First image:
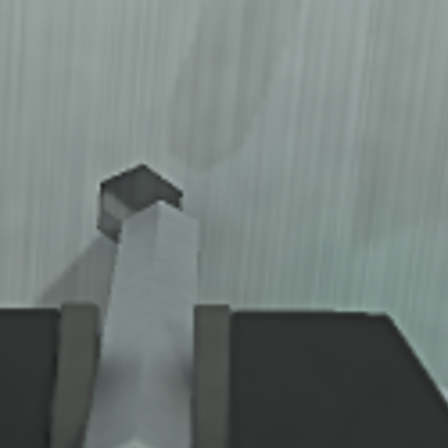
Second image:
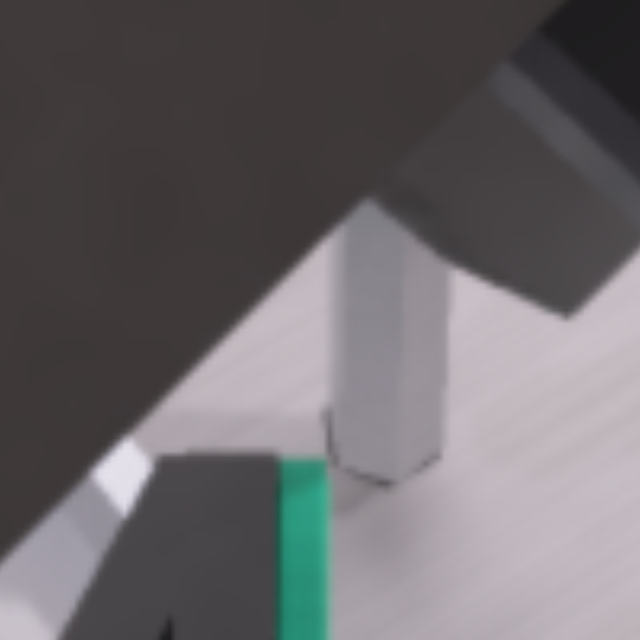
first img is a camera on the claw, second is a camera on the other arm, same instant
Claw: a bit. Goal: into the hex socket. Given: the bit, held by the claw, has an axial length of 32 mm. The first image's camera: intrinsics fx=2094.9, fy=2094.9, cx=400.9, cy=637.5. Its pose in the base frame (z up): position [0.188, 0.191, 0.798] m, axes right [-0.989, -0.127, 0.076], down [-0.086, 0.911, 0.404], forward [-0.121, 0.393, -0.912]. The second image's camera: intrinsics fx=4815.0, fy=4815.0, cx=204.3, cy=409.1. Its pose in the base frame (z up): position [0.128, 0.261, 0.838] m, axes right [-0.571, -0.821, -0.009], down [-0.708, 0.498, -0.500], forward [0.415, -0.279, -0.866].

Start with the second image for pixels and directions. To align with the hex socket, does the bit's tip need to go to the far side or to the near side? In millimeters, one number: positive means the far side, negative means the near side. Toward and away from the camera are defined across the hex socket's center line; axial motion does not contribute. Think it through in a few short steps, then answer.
The second image: tip at (385, 434), hex socket at (382, 432)
The first image: tip at (161, 241), hex socket at (139, 210)
Let g be the gap along the axis, d the offset away from the second image's camera, and s the offset to the right in the second image
s ≈ 0.1 mm
In the second image it looks -0.1 mm out along the axis: 0.5 g + 0.87 d = -0.1
In the first image it looks 1.2 mm out along the axis: 0.22 g - 0.53 d - 0.82 s = 1.2
Solving: g = 2.3 mm, d = -1.5 mm
Answer: +1.5
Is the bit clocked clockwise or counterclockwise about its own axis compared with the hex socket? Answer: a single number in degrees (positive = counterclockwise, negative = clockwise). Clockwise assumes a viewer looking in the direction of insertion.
+6
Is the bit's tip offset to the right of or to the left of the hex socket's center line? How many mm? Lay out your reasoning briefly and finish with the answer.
Tip at (385, 434), hex socket at (382, 432)
Gap along the axis ≈ 2.3 mm
Pushed straight in, it lands at (384, 469)
Its miss has a component of 2.9 px right
Scale that way ≈ 30.6 px/mm
Offset = 2.9 / 30.6 = 0.1 mm
Answer: 0.1 mm right
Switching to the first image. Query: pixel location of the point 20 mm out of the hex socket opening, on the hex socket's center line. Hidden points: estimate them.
(119, 327)
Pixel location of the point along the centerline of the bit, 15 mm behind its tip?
(152, 338)
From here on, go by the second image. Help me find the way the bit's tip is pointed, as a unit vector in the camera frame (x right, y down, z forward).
[0.02, 0.49, 0.87]
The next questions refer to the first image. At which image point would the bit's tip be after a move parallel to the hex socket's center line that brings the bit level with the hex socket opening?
(163, 230)
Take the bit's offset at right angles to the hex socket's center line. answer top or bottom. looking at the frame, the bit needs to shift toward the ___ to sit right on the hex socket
top
